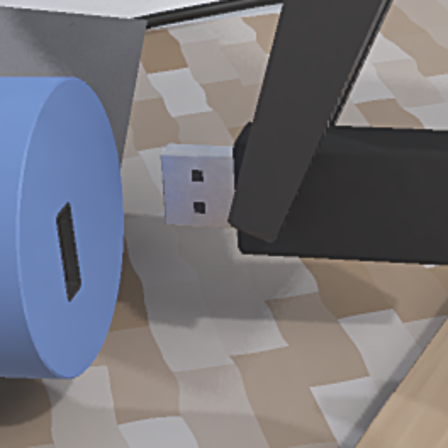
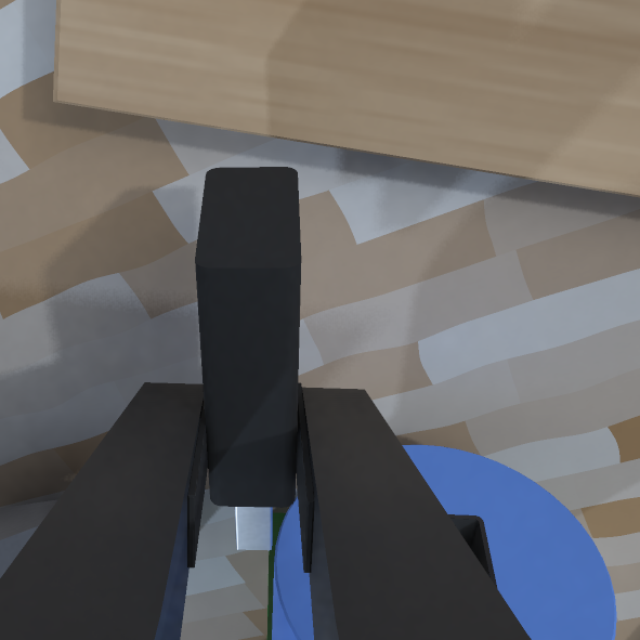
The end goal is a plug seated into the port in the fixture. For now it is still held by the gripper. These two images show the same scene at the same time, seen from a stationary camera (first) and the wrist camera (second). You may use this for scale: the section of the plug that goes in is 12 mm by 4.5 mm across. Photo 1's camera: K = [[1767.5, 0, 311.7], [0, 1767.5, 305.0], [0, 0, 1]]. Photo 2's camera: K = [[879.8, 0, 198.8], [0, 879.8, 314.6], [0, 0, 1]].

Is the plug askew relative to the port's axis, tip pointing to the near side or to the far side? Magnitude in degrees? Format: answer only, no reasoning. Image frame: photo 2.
Near side, 2 degrees

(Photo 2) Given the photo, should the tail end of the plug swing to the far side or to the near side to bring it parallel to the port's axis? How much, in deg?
Near side, 2 degrees

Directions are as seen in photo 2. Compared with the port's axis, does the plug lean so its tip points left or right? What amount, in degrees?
Right, 1 degree

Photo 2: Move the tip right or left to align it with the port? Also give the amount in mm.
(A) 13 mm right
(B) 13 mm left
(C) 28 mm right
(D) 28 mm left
C

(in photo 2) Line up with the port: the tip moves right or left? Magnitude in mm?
Right, 28 mm

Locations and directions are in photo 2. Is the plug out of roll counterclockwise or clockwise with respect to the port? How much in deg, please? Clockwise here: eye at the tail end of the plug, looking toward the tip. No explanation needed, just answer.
Counterclockwise, 1 degree
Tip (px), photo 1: [166, 184]
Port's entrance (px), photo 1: [68, 252]
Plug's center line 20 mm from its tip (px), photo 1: [292, 190]
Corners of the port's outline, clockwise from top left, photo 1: [68, 205], [79, 283], [69, 298], [57, 218]
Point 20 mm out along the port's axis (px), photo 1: [204, 255]
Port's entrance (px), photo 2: [467, 557]
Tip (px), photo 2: [254, 513]
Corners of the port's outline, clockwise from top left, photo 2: [443, 518], [478, 519], [494, 599], [456, 597]
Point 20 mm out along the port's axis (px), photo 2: [495, 457]
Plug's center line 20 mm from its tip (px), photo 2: [253, 401]
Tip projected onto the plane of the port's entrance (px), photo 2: [254, 541]
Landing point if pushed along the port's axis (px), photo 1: [128, 183]

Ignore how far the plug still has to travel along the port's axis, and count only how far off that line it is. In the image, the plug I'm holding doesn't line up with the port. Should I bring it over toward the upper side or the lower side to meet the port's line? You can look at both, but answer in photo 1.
lower

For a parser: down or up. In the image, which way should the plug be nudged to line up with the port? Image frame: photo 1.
down
